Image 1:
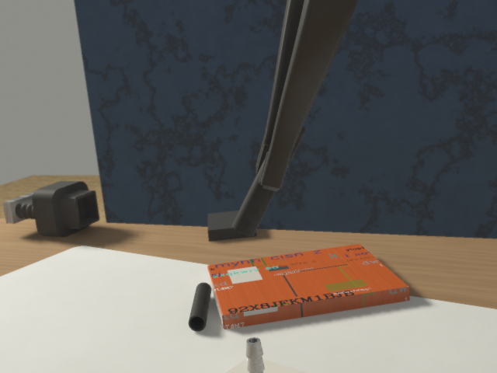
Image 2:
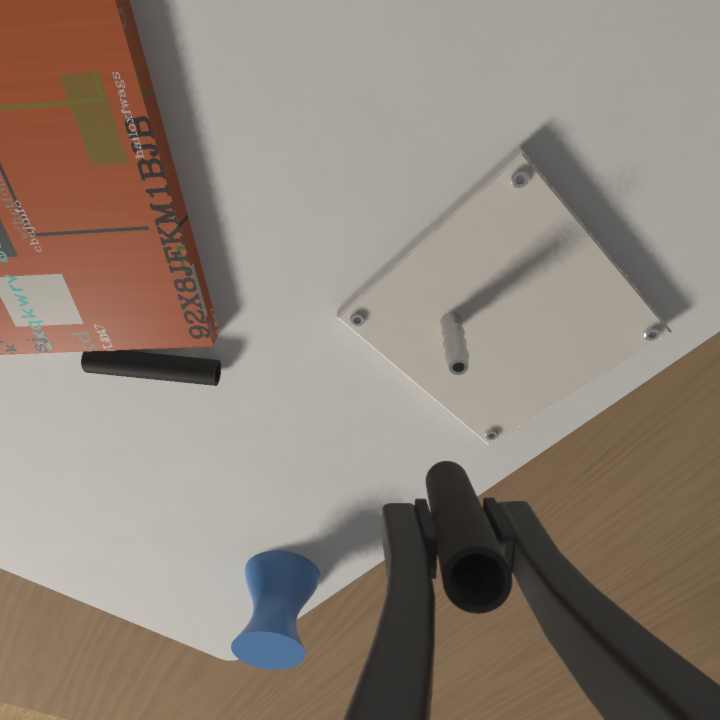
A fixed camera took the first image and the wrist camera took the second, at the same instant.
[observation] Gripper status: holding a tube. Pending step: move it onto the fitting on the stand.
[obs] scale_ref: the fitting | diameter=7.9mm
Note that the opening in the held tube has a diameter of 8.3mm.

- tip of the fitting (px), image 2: (458, 367)
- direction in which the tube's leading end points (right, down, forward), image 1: [-0.44, 0.89, 0.13]
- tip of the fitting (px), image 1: (253, 340)
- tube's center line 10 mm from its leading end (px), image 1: (252, 210)
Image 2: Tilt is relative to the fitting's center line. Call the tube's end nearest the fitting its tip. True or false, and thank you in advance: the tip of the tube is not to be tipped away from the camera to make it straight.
True
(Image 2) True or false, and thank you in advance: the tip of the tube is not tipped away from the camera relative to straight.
False
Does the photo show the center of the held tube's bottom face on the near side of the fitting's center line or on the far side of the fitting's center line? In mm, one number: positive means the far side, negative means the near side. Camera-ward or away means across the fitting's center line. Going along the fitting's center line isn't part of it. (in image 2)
-2
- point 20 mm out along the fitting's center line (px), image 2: (465, 408)
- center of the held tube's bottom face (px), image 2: (446, 481)
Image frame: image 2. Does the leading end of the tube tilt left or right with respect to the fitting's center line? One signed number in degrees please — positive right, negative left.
-4.4
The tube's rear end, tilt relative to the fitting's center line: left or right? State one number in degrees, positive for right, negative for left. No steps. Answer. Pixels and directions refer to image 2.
+4.4
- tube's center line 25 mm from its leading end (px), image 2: (457, 516)
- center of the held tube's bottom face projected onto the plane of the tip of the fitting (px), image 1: (252, 333)
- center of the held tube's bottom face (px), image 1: (242, 231)
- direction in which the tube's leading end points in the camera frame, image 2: [0.07, -0.06, 1.00]
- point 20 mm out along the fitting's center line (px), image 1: (249, 298)
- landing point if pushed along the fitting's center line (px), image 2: (434, 366)
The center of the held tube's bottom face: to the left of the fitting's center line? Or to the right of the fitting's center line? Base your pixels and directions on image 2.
left
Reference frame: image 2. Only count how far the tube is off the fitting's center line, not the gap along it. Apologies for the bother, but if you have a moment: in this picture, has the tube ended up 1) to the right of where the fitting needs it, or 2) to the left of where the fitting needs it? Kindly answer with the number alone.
2
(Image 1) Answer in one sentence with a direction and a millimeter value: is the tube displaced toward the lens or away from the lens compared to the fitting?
It is displaced 8 mm away from the lens.
